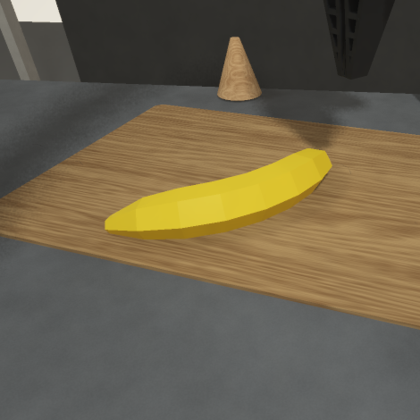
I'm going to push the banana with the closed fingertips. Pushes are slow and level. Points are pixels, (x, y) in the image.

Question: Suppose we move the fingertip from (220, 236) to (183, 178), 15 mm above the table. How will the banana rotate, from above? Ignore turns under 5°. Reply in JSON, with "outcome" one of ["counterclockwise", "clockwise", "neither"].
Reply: {"outcome": "clockwise"}
